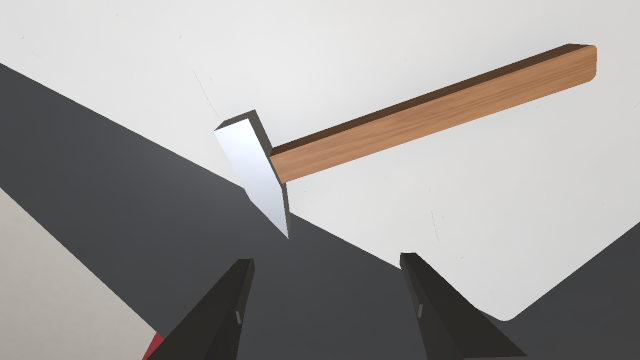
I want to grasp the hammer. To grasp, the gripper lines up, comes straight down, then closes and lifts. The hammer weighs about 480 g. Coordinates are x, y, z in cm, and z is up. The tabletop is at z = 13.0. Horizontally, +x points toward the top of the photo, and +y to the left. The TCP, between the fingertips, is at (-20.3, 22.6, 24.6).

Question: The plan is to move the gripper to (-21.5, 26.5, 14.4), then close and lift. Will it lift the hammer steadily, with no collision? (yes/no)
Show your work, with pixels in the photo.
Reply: Open fingertips: (230, 185) and (316, 182)
Their height above the table: 1.4 cm
Way in: clear.
The fingers overlap it by 1.2 cm from their tips.
Width at the pads: 2.7 cm
Once gripped, the pads press on it about 10° from head-on.
Weight: about 480 g
Center of mass: (278, 162), 2.0 cm horizontally from the middle of where it's gripped
The pads can hold that.
Answer: yes
